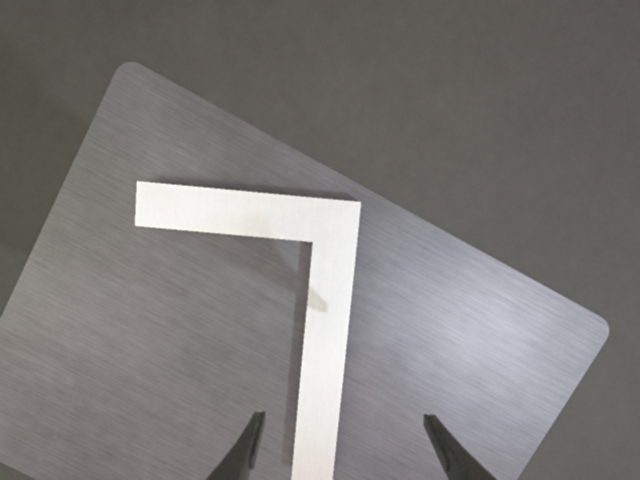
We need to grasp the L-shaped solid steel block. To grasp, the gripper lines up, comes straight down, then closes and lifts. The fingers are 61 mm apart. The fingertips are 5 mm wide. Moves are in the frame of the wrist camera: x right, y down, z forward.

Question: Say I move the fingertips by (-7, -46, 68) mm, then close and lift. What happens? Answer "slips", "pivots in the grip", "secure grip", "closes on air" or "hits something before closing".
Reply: secure grip
